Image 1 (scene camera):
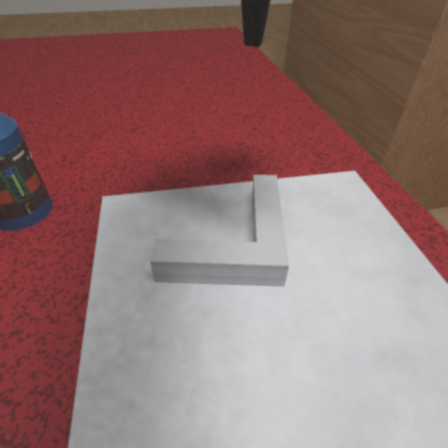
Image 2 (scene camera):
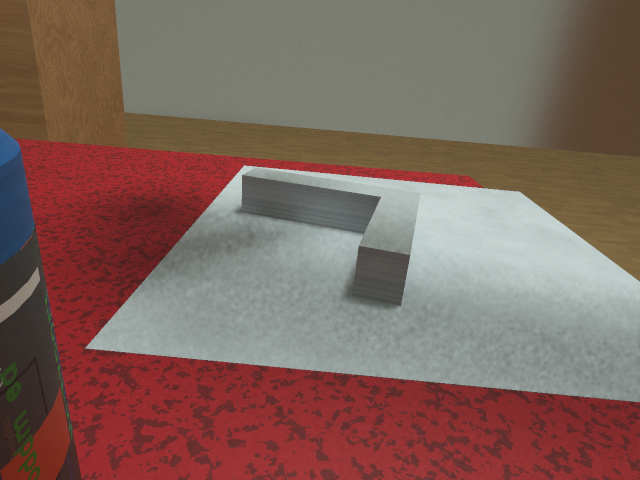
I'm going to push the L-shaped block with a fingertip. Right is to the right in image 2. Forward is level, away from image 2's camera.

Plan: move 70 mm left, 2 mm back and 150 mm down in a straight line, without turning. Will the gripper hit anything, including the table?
No.
